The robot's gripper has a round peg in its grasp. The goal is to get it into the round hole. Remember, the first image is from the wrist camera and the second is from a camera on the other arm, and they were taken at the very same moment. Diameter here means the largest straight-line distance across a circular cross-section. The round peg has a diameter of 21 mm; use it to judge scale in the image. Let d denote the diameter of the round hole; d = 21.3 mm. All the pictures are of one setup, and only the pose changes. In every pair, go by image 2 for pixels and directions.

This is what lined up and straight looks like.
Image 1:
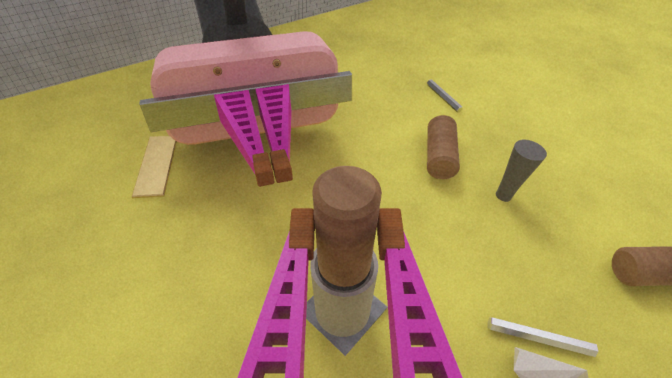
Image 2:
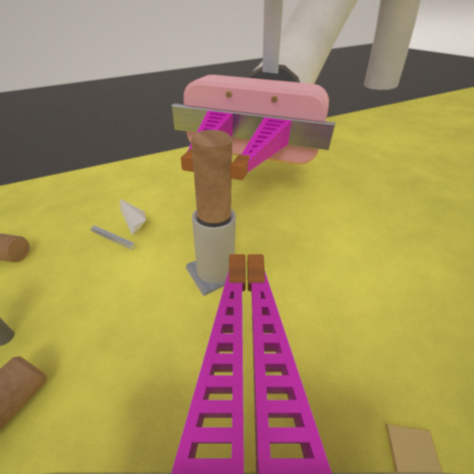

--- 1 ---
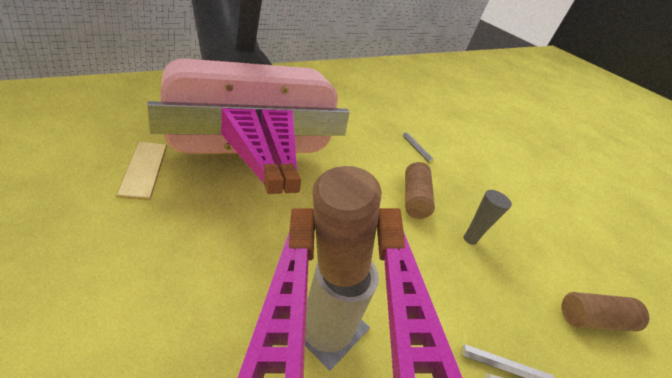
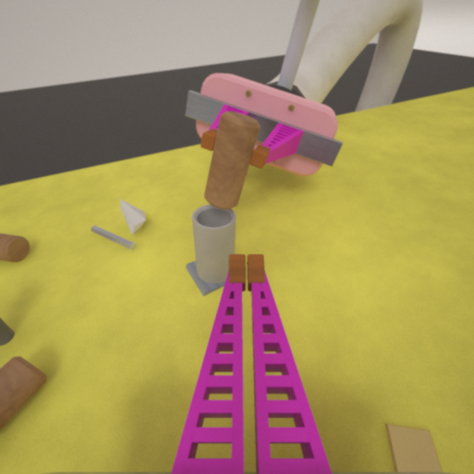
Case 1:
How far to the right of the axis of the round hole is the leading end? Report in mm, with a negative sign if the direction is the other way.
4.1
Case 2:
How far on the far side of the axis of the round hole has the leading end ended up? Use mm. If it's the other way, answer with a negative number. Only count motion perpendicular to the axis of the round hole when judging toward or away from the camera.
1.2
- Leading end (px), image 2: [220, 201]
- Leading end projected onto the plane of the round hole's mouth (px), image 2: [220, 214]
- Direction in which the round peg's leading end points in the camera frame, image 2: [-0.26, 0.79, 0.55]

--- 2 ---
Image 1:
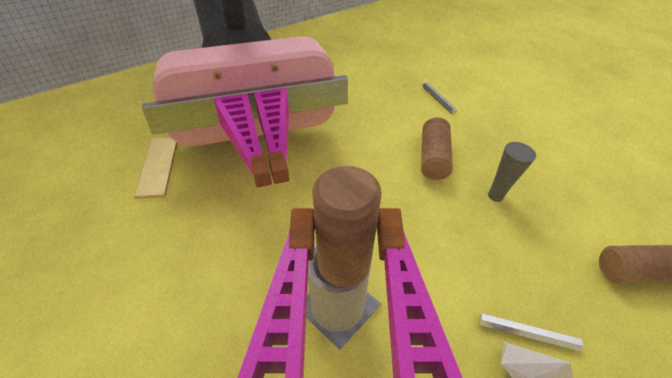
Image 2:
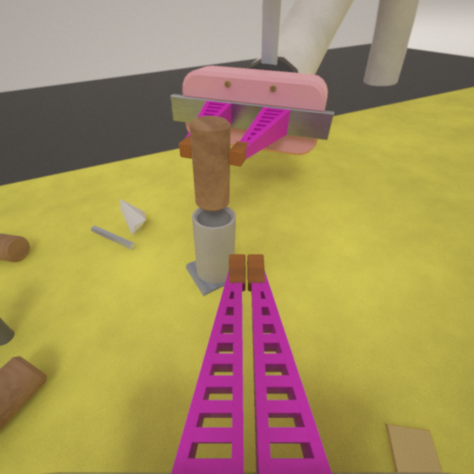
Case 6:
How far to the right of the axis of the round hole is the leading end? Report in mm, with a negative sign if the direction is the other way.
-0.7
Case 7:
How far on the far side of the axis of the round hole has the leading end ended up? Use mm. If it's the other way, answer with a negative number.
4.7
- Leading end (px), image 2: [212, 203]
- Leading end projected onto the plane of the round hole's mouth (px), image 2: [212, 211]
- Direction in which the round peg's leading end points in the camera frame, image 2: [-0.04, 0.77, 0.64]
